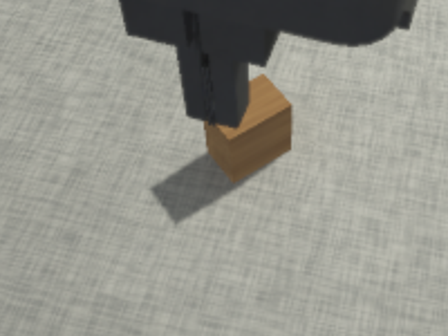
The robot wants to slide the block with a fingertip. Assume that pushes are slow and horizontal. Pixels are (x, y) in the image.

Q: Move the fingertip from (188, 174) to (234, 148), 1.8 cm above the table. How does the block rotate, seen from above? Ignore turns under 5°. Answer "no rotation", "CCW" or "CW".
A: CCW

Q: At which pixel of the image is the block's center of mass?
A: (248, 128)

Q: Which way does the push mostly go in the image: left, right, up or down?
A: right
